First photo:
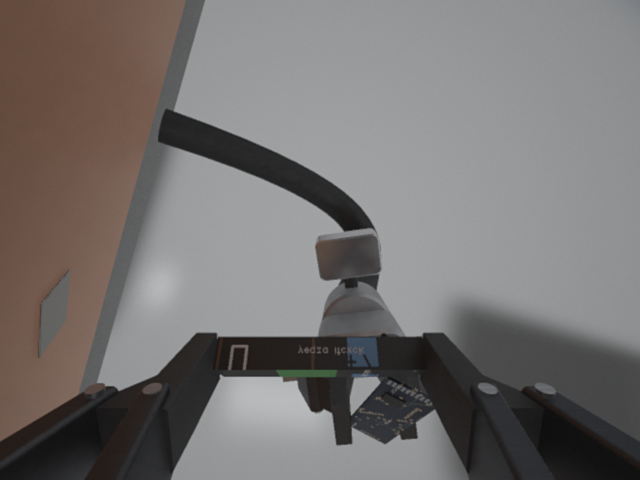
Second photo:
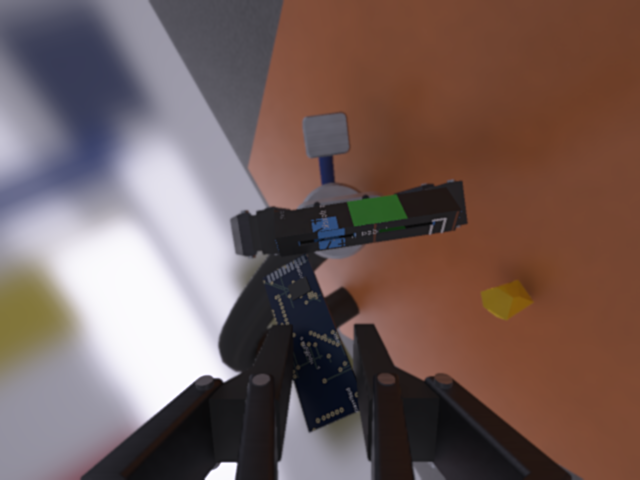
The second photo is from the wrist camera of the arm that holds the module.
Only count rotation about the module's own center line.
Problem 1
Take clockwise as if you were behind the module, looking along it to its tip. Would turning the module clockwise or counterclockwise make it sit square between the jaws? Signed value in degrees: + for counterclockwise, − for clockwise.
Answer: -25

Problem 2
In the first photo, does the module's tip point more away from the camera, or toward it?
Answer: toward

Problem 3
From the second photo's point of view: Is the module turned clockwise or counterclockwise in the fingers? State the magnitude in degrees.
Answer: counterclockwise, 25°

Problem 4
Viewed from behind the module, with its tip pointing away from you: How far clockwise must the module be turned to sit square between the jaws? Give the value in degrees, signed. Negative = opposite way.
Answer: 25
